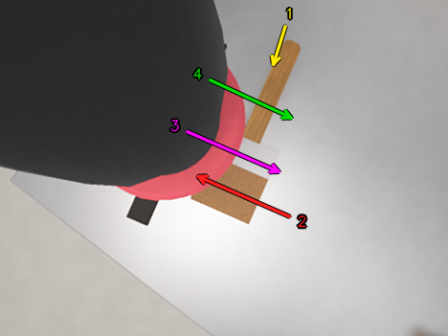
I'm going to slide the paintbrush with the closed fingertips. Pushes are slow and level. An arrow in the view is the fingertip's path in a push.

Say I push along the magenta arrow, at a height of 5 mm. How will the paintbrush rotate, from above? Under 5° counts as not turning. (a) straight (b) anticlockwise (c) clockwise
b
